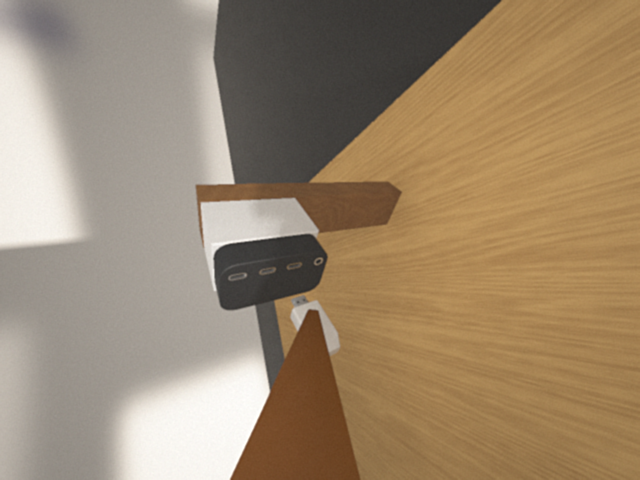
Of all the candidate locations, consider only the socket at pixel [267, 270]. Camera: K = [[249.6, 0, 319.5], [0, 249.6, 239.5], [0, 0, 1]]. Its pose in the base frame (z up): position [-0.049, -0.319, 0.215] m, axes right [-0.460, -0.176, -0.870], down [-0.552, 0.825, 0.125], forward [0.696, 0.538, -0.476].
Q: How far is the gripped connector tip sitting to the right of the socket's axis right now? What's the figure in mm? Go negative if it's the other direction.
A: 8.9

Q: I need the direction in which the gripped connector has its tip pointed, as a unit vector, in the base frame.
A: [0.99, -0.11, 0.07]

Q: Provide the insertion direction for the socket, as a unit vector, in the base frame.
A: [1.00, -0.08, 0.00]

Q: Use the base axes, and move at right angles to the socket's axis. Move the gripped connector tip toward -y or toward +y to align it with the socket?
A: +y

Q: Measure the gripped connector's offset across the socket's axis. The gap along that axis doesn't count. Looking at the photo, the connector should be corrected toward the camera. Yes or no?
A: No

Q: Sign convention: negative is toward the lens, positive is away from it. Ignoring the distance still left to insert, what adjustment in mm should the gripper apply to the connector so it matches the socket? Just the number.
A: 3.4

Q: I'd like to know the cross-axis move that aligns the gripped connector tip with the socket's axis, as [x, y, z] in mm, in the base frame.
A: [0.6, 6.6, 6.9]

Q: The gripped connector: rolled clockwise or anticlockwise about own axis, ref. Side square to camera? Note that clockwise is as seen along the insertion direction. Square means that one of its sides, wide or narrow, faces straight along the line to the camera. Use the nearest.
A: clockwise

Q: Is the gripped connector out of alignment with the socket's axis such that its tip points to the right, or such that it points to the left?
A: left

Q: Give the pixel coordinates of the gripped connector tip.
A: (297, 297)

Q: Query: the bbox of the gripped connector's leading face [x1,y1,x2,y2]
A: [290, 294, 304, 301]

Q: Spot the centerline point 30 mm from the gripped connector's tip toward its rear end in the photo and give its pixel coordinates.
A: (326, 347)

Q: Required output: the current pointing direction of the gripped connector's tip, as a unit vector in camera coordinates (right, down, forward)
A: [-0.50, -0.63, 0.60]

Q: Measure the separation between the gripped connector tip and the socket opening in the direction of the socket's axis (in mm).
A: 29.2 mm

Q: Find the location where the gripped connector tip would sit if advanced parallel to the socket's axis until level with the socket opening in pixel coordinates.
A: (279, 261)

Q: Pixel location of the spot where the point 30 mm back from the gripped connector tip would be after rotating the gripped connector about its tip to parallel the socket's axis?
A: (322, 347)
